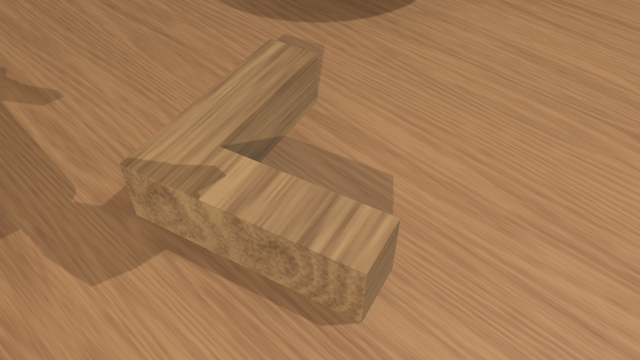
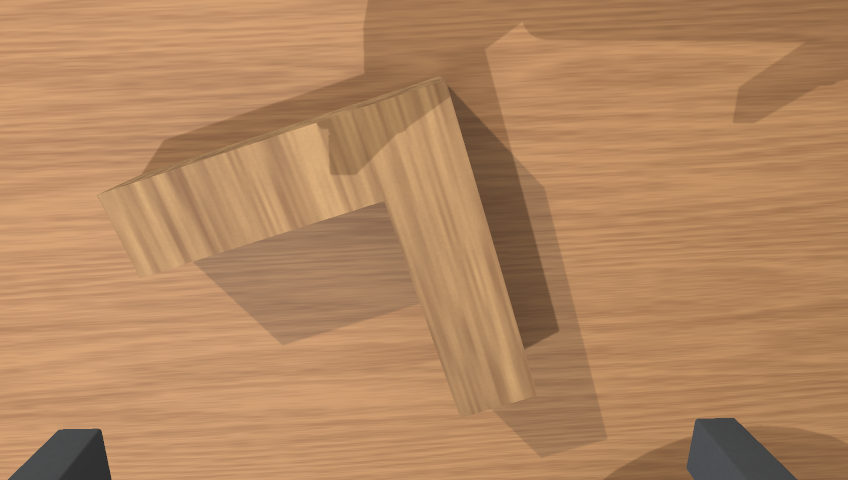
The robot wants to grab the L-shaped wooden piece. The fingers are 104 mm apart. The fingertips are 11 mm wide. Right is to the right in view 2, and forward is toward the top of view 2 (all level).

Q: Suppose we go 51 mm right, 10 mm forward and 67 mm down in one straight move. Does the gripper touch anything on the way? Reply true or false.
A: false
